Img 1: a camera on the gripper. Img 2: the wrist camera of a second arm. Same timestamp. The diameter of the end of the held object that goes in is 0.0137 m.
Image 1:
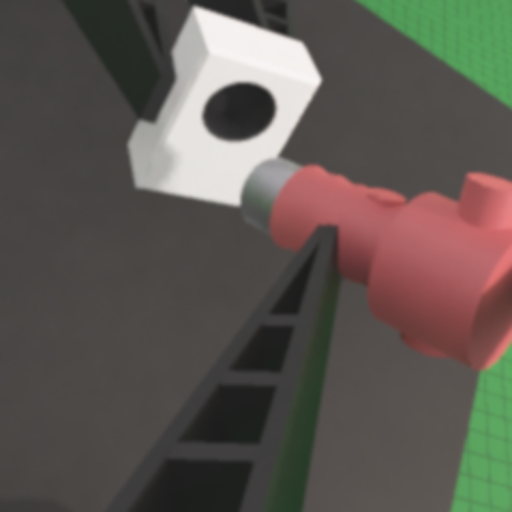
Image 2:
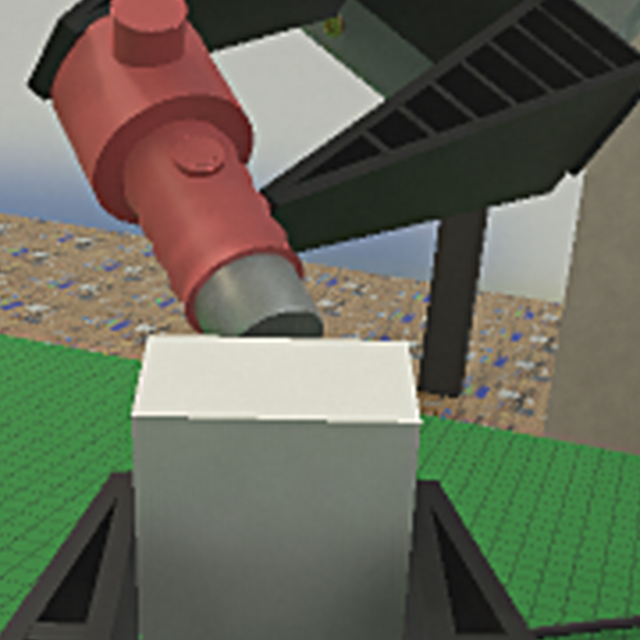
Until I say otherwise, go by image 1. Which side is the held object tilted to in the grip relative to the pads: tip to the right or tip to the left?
left

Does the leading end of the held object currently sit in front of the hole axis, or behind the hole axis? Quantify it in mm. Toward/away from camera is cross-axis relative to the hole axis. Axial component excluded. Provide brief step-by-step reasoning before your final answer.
Image 1: tip at [264, 190], hole at [240, 112]
Image 2: tip at [274, 347], hole at [279, 437]
Let g be the gap along the axis, d the offset away from image 1's camera, and s the offset to the right in image 1
s ≈ -0.6 mm
In image 1 it looks 15.3 mm out along the axis: 0.61 g + 0.79 d = 15.3
In image 2 it looks 10.7 mm out along the axis: 0.54 g - 0.64 d + 0.55 s = 10.7
Solving: g = 22.7 mm, d = 1.9 mm
So: behind, 1.9 mm

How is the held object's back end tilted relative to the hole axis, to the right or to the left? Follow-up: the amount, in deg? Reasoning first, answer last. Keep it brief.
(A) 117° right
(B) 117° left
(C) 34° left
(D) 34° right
Tip at [264, 190]
50 mm back along its center line: [493, 295]
If it were straight, that would be at [344, 413]
The difference has a component of 183.9 px to the right
At about 6.57 px/mm, that's 183.9 / 6.57 = 28.0 mm
Its back end leans asin(28.0 / 50) = 34° that way, so its tip points to the left
So: D

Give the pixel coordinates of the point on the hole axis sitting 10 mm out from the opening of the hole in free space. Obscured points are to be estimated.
[250, 141]

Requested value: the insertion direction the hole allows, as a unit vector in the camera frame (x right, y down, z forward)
[-0.37, -0.61, 0.70]

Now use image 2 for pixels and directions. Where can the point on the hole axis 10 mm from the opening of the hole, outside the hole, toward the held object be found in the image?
[280, 388]

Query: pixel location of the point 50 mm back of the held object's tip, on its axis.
[133, 87]

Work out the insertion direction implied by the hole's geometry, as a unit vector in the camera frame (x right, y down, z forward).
[-0.02, 0.47, -0.88]

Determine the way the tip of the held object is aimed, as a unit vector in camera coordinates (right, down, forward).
[0.39, 0.73, -0.56]

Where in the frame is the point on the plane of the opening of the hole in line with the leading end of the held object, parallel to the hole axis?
[271, 451]

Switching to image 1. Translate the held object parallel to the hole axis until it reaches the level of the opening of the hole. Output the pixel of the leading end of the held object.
[239, 120]

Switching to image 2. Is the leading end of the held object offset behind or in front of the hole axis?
behind

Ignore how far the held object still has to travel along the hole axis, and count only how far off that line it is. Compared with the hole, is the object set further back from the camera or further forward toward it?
Further back
